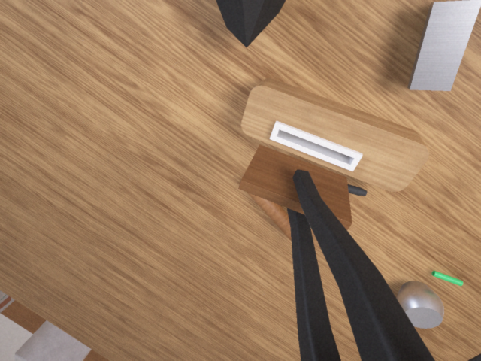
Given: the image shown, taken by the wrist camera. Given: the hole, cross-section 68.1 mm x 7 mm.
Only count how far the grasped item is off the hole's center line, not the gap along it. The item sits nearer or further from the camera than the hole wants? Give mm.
Nearer, 2.4 mm.

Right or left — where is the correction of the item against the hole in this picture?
Right

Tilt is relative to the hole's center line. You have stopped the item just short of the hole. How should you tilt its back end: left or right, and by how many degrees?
Left, 2°

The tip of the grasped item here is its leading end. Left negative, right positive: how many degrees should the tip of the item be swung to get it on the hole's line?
2°

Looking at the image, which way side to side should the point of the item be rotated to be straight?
Right
